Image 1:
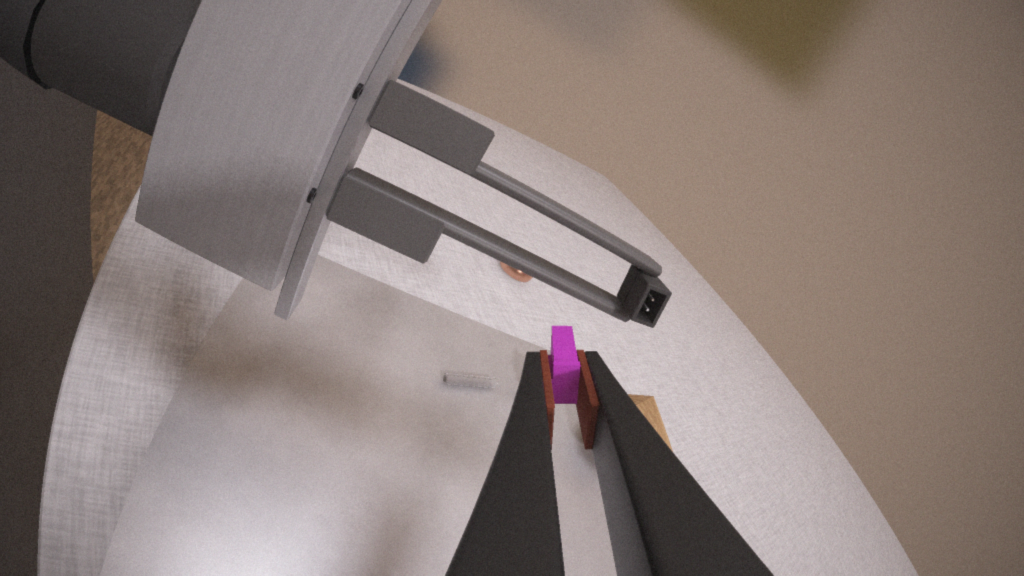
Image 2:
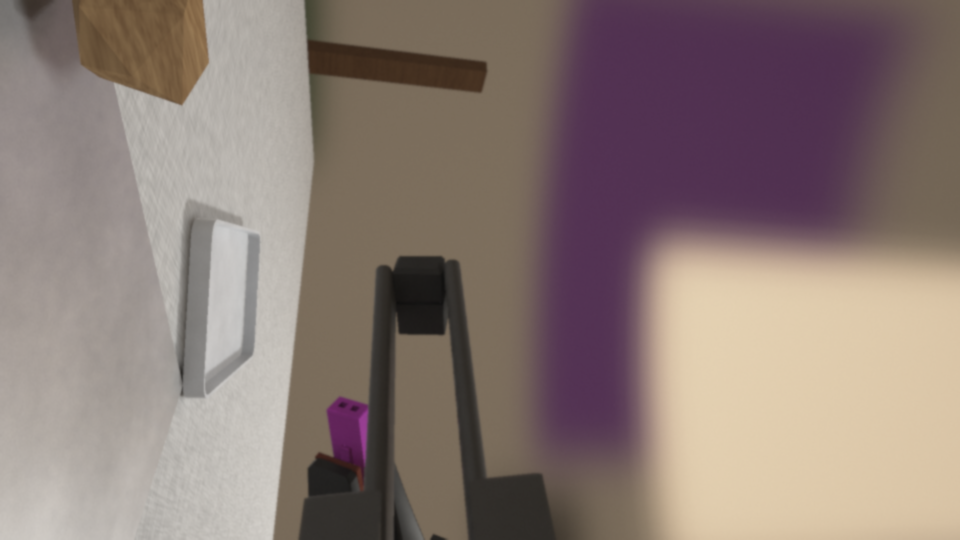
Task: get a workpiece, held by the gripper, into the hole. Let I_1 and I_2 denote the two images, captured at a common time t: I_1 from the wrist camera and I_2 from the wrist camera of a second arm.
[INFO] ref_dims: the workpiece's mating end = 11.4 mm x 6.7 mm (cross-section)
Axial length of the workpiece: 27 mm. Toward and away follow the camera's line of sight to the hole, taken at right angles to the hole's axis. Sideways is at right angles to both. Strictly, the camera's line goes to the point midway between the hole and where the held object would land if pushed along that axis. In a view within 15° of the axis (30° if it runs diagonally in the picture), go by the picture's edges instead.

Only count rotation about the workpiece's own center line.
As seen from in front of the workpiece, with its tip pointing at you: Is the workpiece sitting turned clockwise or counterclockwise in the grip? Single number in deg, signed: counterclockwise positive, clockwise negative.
0
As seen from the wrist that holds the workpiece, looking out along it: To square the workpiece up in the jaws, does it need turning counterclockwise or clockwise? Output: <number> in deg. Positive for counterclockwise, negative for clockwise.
0
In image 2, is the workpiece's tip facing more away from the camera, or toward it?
toward
